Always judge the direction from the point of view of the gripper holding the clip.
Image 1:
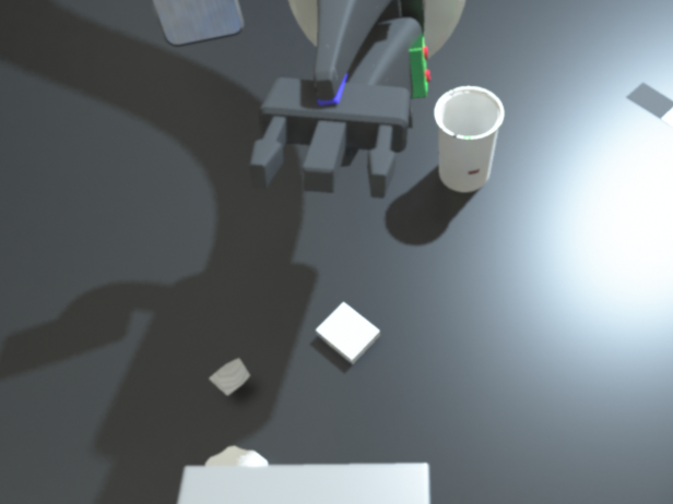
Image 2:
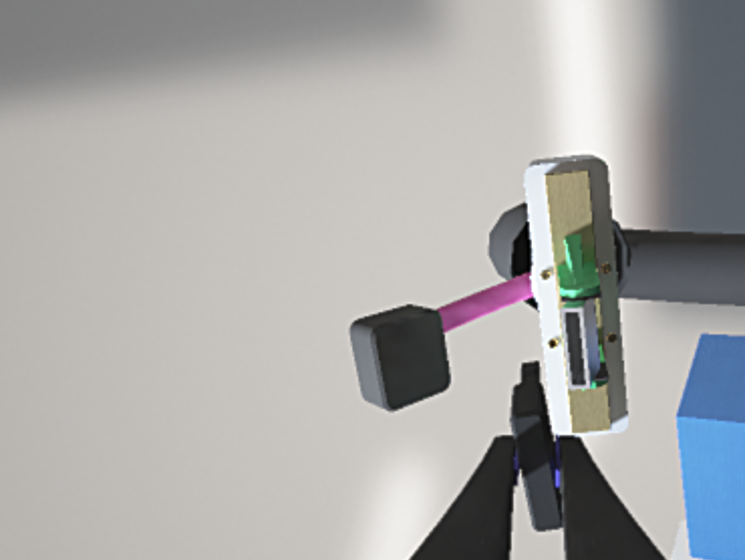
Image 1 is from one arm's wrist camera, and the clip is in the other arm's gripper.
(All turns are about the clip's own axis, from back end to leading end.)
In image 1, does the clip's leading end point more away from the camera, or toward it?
toward
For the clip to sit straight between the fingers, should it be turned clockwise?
yes
